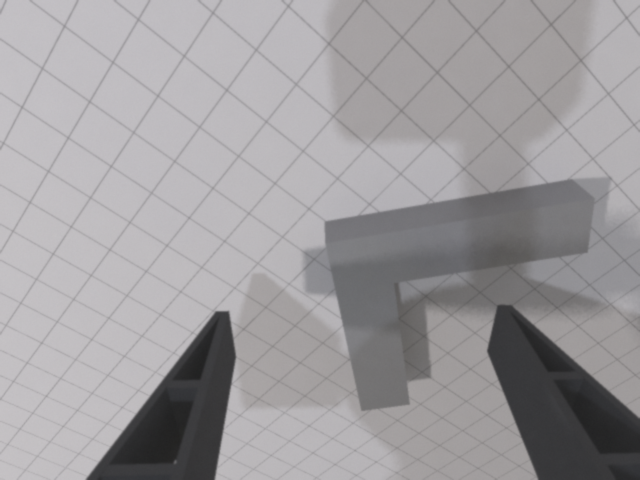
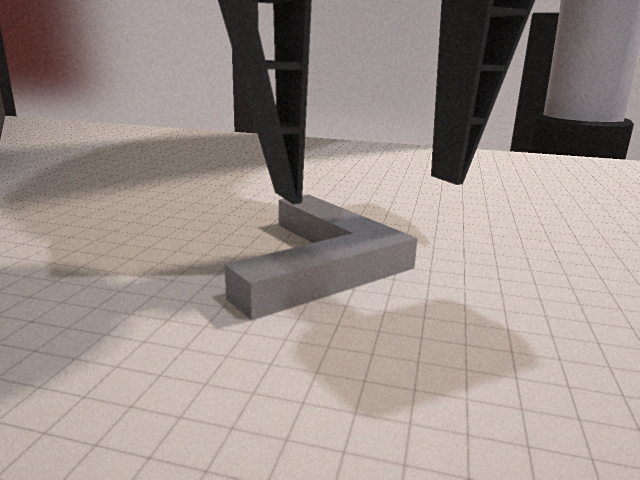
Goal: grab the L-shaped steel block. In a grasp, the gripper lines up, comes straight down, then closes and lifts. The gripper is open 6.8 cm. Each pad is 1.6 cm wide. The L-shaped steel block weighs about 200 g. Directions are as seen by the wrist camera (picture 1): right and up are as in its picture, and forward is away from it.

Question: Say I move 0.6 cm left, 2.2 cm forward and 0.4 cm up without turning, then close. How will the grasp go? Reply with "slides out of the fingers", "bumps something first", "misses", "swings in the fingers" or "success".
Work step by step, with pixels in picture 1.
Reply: Open fingertips: (227, 307) and (446, 302)
Their height above the table: 0.7 cm
Way in: clear.
The fingers overlap it by 0.6 cm from their tips.
Width at the pads: 1.7 cm
Once gripped, the pads press on it head-on.
Weight: about 200 g
Center of mass: (415, 284), 1.6 cm horizontally from the middle of where it's gripped
The pads can hold that.
Answer: success
